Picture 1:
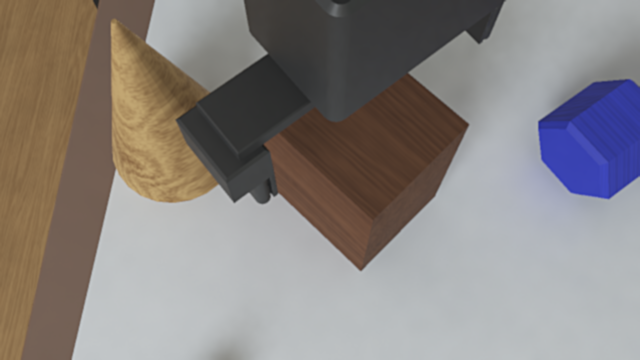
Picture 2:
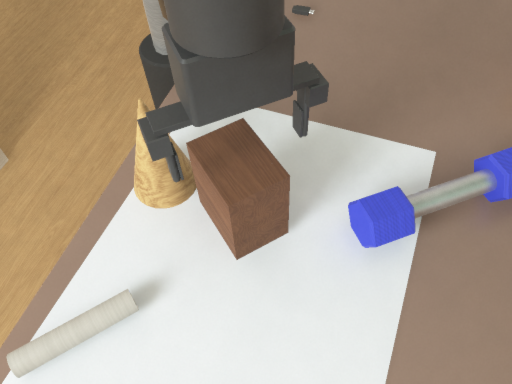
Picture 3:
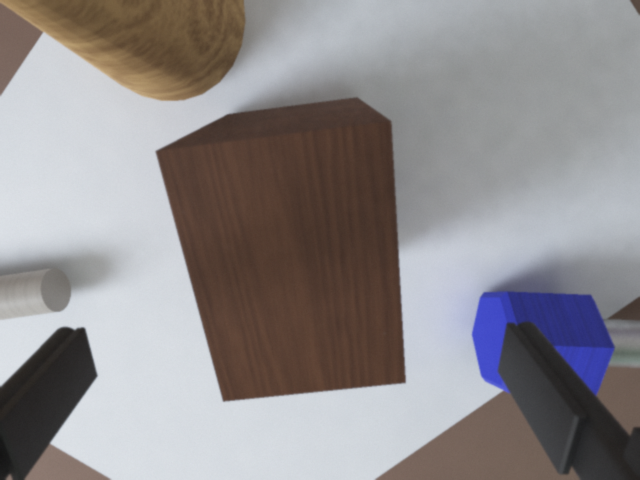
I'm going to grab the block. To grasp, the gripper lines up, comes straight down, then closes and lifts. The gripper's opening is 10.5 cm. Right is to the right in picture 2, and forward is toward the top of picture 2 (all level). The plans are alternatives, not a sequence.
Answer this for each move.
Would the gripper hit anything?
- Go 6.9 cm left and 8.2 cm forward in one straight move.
No
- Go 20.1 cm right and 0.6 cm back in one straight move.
No
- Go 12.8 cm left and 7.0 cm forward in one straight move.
No
